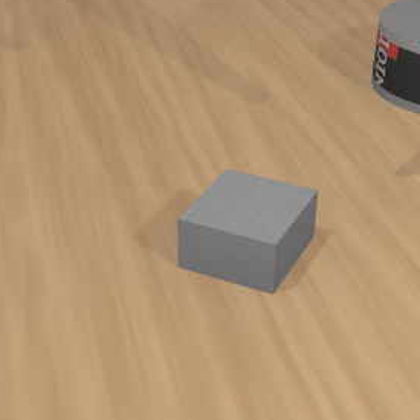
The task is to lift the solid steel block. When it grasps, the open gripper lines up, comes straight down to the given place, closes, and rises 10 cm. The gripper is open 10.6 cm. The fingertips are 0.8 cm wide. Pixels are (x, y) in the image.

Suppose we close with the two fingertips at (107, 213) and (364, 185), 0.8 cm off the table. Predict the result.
It slips out as the fingers close.
